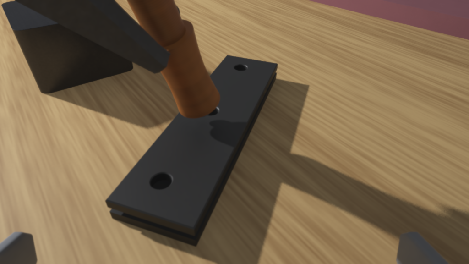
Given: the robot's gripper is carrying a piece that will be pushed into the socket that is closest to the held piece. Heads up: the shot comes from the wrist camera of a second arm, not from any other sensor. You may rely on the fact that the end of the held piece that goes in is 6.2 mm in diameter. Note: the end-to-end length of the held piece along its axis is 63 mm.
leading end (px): [203, 111]
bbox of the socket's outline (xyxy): [202, 105, 218, 115]
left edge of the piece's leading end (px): [196, 113]
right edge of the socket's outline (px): [218, 110]
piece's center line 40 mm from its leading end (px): [161, 22]
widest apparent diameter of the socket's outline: 16 px
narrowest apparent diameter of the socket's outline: 9 px
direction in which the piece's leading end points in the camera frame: [0.23, 0.61, 0.76]
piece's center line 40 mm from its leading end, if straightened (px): [197, 6]
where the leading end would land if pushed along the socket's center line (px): [204, 118]
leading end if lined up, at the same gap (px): [210, 103]
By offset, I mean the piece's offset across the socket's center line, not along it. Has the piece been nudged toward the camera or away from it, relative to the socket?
Toward it
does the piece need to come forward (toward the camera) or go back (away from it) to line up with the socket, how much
back, 5.6 mm
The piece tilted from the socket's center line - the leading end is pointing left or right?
right
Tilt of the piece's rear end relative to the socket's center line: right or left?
left
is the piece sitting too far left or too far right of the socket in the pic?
too far left
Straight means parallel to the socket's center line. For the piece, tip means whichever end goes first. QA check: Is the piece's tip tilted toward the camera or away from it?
The tip is tilted 10° away from the camera.
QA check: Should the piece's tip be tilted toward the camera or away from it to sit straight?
The tip should be tilted 10° toward the camera.
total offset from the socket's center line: 6.2 mm
